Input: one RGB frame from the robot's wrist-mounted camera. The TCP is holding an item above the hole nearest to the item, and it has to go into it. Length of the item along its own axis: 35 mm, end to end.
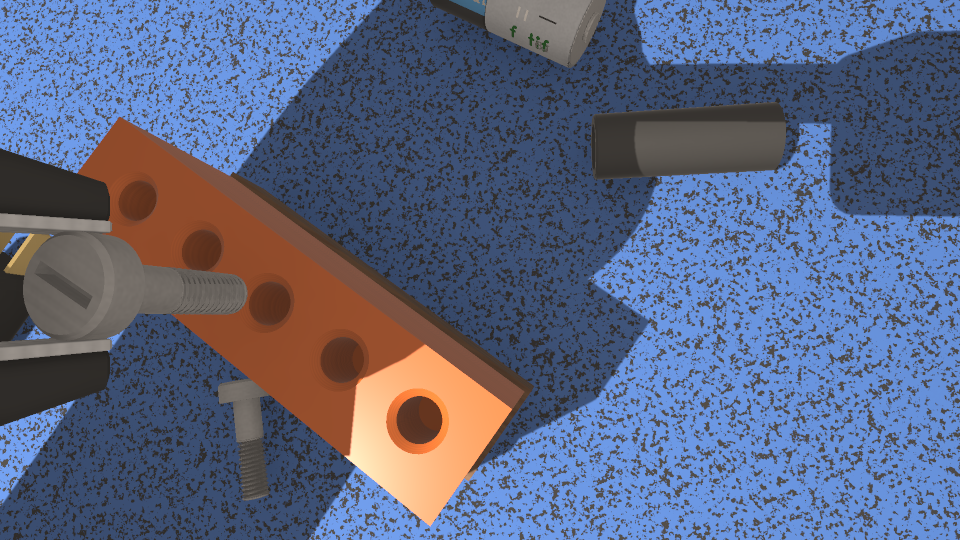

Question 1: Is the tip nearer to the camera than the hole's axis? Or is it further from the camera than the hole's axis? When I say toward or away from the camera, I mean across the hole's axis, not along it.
Further

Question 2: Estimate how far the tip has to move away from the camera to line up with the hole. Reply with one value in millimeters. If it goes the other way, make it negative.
-3.8

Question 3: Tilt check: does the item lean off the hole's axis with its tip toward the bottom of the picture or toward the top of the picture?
Up

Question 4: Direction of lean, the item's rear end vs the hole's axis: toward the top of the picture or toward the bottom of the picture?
Down

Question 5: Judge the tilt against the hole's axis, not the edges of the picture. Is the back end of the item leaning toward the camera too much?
No

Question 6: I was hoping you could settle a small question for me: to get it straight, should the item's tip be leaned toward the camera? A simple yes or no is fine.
No

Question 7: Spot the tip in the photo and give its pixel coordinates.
(230, 294)

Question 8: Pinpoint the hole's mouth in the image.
(265, 302)

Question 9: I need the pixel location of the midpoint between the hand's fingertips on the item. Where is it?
(98, 285)

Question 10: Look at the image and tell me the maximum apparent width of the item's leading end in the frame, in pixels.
39

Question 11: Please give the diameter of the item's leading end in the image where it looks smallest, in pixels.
34

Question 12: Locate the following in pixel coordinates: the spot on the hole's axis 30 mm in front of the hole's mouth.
(168, 286)

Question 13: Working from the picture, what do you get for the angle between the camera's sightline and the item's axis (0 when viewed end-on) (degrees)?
37

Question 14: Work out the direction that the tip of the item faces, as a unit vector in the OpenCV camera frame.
[0.22, 0.08, 0.97]

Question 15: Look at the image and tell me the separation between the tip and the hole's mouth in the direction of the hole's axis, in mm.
6.9

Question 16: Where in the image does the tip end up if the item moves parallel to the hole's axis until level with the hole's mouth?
(249, 297)

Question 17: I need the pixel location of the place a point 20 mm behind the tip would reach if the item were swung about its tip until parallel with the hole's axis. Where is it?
(161, 282)
